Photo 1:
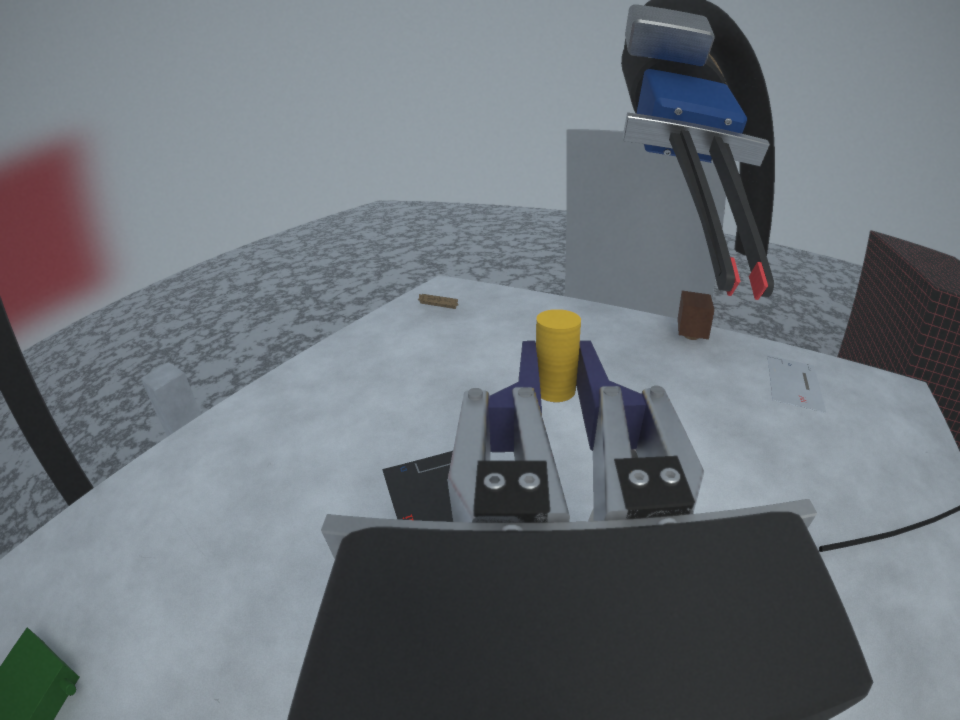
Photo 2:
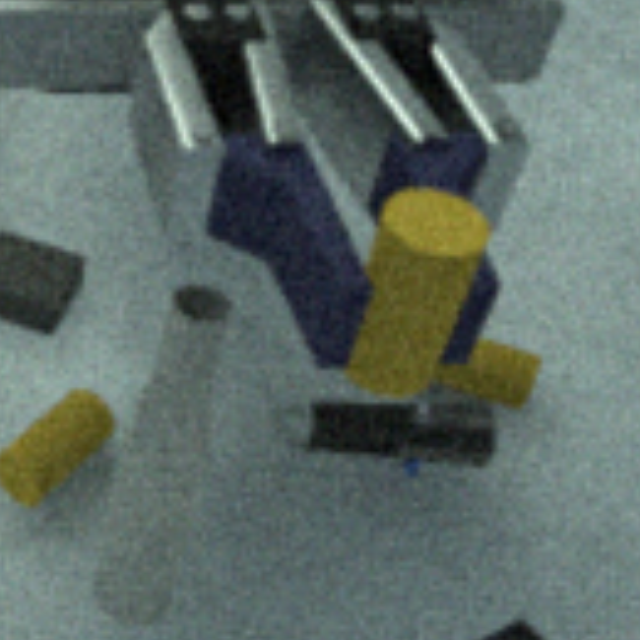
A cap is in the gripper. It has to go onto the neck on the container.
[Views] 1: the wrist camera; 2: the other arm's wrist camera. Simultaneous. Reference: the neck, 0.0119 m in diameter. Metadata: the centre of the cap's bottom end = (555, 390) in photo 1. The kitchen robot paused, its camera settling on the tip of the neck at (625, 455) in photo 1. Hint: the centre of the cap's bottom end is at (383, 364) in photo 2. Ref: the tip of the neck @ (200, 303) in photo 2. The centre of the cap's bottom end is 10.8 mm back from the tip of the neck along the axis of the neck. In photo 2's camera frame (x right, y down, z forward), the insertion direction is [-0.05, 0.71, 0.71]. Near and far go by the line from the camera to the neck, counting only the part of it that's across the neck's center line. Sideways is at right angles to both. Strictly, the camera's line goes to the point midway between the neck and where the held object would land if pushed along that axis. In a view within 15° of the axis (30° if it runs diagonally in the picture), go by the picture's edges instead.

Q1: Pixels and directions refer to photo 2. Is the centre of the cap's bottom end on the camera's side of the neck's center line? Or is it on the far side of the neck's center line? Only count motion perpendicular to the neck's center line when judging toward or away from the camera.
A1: Camera's side
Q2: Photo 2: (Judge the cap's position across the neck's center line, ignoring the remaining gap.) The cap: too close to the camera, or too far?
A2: Too close
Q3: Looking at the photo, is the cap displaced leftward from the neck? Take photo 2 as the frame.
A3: No
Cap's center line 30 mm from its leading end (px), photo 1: (558, 322)
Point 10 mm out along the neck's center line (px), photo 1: (629, 434)
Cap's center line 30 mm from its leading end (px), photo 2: (434, 228)
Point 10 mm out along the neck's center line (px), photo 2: (209, 264)
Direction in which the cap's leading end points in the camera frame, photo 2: [-0.05, 0.72, 0.70]
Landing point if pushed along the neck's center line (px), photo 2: (366, 406)
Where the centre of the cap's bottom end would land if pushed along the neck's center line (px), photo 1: (554, 412)
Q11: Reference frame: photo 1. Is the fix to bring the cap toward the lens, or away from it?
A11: Toward the lens, 21.4 mm.
